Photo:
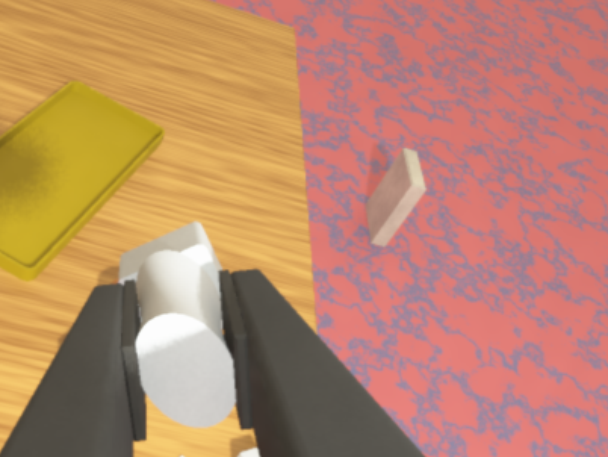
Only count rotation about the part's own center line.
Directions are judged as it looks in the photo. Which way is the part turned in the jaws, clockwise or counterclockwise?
counterclockwise
